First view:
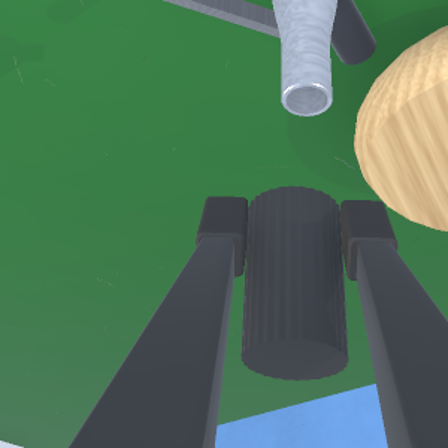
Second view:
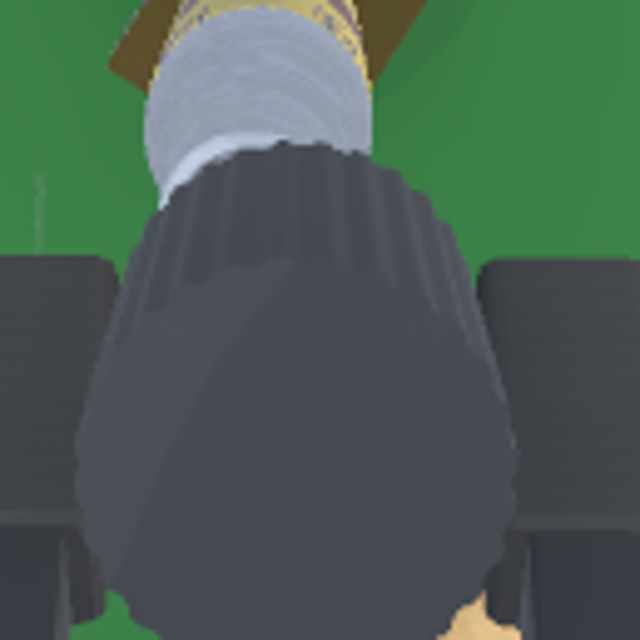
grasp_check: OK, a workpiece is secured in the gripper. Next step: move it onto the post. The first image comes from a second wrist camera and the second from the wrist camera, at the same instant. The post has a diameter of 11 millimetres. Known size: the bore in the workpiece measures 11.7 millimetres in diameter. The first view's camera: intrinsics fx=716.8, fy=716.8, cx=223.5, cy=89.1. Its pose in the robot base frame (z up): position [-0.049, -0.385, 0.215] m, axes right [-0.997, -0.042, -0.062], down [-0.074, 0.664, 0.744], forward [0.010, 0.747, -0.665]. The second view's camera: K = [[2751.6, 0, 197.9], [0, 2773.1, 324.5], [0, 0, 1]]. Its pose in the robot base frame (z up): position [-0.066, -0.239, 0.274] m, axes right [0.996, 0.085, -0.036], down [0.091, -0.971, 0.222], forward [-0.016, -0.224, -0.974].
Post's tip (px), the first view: (306, 100)
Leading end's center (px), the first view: (293, 211)
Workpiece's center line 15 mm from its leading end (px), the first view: (294, 284)
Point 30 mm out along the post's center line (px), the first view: (309, 221)
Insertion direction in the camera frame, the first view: [0.06, -0.74, 0.66]
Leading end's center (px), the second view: (296, 316)
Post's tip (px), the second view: (249, 223)
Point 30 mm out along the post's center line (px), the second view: (237, 338)
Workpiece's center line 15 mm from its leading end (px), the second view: (296, 392)
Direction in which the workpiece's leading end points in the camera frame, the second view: [0.04, -0.22, 0.97]
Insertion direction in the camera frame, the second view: [0.04, -0.22, 0.97]
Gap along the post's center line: 27.6 mm
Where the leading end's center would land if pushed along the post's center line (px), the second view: (297, 213)
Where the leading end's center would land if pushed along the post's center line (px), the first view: (293, 102)
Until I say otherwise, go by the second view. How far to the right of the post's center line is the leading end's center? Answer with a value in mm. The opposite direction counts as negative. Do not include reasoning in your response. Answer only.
2.9
